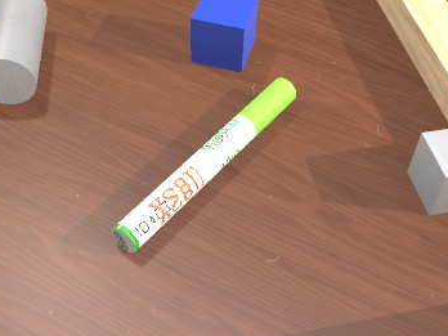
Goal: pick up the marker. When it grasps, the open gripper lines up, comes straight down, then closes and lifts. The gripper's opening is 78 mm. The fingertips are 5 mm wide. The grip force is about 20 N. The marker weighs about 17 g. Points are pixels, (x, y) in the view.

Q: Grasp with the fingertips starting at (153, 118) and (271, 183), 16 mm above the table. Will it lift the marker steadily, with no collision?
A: No.
